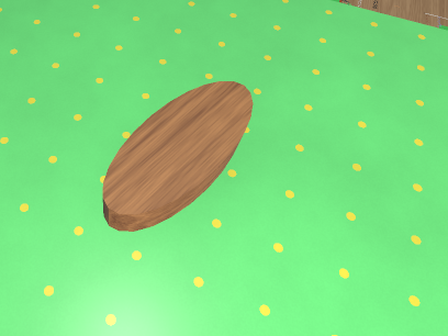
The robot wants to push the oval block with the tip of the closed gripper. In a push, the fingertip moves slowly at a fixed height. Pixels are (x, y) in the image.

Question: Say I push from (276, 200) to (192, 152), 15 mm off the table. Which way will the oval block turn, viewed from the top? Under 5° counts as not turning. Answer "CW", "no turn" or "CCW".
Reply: no turn
